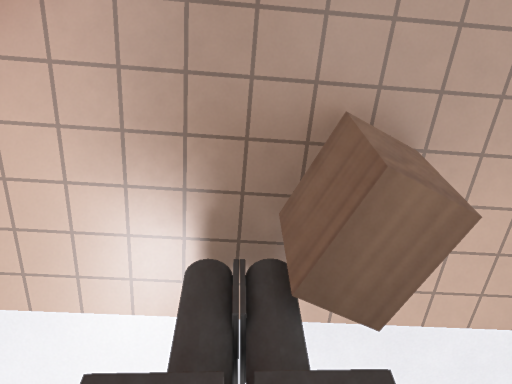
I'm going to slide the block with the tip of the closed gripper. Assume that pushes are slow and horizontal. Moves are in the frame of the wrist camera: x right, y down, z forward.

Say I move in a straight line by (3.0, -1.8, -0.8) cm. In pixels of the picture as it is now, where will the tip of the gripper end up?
(371, 225)

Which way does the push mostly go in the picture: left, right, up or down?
right

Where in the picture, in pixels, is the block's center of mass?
(361, 215)

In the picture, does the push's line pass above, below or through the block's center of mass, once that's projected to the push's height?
Below it

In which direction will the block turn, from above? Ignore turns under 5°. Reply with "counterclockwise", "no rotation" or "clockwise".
counterclockwise
